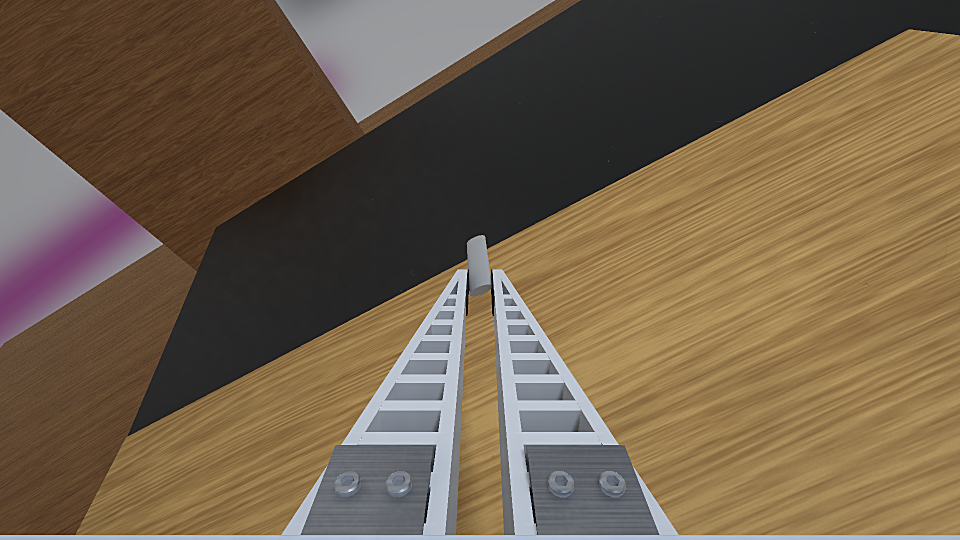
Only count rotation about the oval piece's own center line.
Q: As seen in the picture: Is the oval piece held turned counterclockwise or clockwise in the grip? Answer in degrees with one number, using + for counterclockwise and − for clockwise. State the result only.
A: 26

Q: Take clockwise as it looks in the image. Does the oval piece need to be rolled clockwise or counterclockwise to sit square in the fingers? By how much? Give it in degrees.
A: 26 deg clockwise

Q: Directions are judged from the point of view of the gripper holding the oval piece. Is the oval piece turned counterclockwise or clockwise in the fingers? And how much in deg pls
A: 26 deg counterclockwise
